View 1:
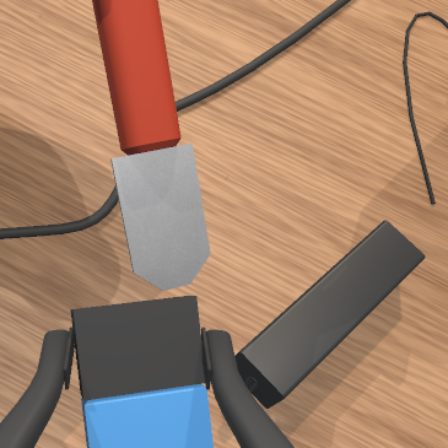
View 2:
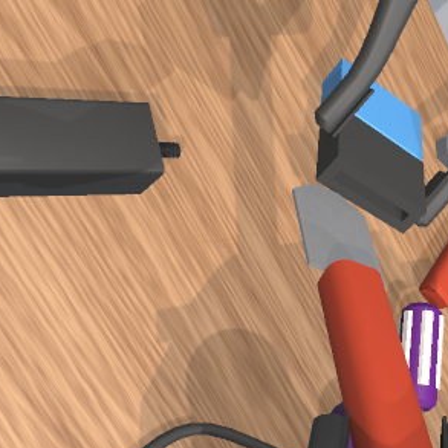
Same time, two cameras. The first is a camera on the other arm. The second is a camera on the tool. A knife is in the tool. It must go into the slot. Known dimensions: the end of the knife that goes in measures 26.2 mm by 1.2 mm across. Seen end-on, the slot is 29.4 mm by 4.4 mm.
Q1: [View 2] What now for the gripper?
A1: Tilt the knife's tail end 11 deg left and 5 deg farther from the camera, pivoting on its leading end. Roll it 6 deg clockwise, as seen from its tail end. Move the knife 15 mm right and 5 mm farther from the camera. Then guide it straight in.
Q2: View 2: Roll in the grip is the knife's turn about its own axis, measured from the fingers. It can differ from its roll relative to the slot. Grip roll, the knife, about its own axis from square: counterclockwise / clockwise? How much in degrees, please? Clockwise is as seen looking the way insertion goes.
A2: clockwise, 32 deg
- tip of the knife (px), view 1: (176, 287)
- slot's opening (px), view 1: (132, 302)
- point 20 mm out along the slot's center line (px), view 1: (125, 237)
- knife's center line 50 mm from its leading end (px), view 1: (147, 126)
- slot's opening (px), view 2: (372, 197)
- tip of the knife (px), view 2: (325, 188)
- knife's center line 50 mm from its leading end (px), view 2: (352, 294)
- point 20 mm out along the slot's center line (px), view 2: (372, 239)
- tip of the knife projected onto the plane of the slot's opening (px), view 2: (325, 182)
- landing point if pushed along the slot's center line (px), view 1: (177, 296)
